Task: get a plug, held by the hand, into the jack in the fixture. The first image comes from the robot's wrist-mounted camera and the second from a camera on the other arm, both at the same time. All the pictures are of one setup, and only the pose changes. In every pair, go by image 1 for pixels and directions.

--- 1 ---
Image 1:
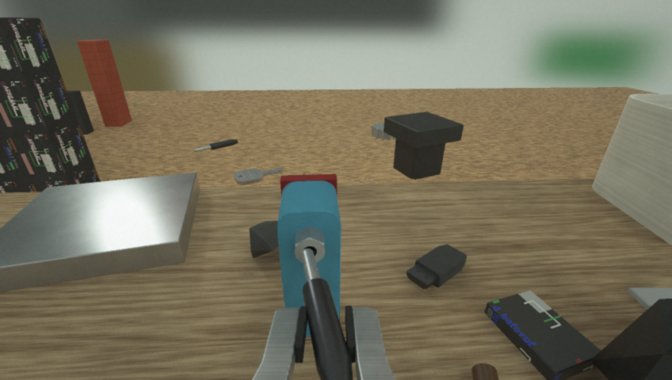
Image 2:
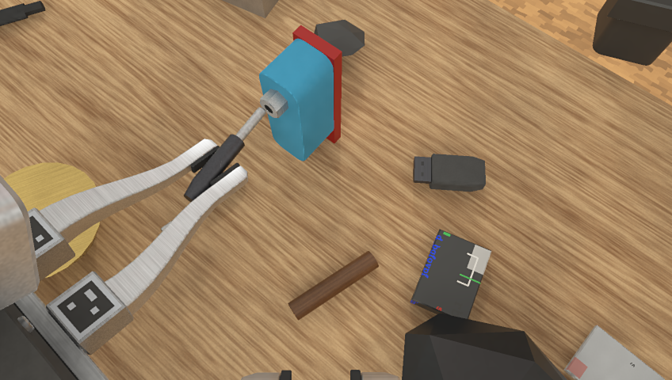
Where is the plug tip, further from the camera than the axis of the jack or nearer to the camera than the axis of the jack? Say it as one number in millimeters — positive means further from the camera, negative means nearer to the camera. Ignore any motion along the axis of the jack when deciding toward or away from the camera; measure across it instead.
-1.6
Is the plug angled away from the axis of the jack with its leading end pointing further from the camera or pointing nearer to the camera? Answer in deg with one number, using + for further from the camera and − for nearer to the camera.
5

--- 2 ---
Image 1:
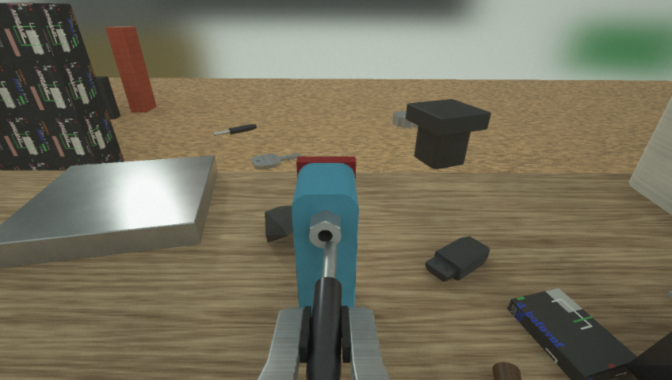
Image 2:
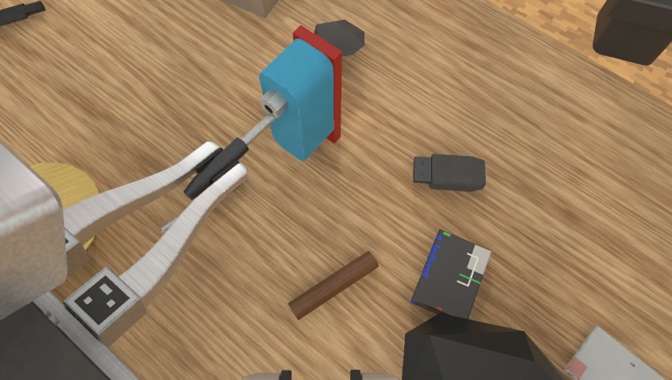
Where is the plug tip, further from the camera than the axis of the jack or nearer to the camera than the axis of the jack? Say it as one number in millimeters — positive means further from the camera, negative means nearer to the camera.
3.4
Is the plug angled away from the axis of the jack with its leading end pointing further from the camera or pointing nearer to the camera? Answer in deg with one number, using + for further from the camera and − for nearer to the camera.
0

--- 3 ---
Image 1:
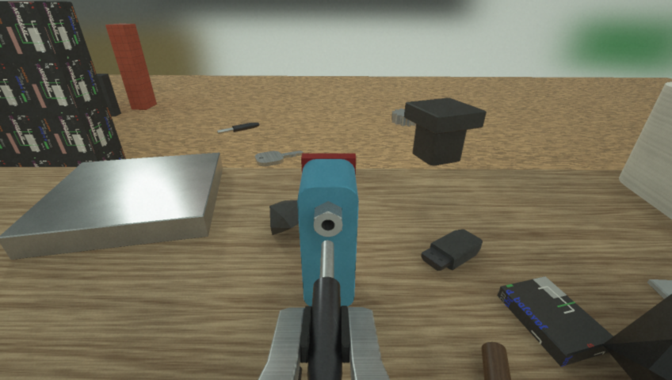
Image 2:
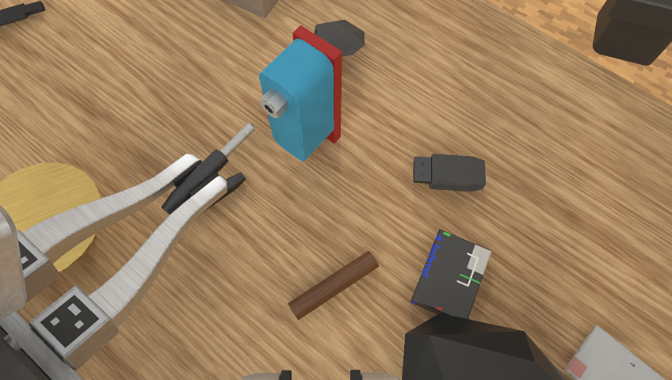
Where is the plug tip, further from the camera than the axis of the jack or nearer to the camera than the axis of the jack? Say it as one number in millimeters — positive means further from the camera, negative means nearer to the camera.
0.0
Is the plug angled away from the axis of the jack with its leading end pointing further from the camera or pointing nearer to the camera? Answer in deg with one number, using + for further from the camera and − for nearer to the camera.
0

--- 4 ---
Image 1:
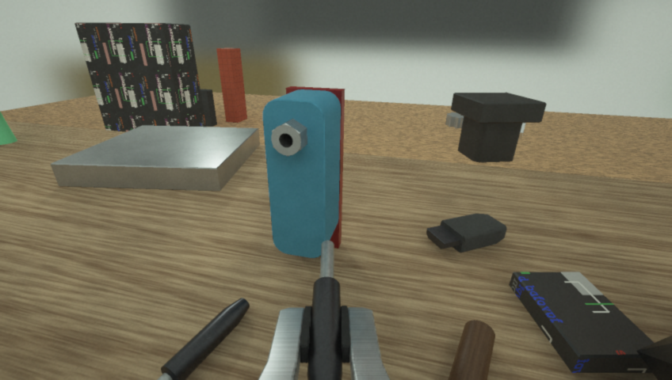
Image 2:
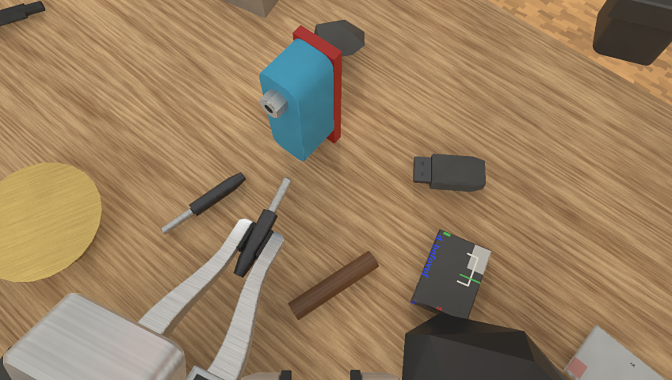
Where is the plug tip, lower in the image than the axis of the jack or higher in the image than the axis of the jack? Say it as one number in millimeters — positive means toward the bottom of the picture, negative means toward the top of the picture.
30.0
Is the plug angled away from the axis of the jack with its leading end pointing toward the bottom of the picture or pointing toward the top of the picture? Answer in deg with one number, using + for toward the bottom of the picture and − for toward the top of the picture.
-5
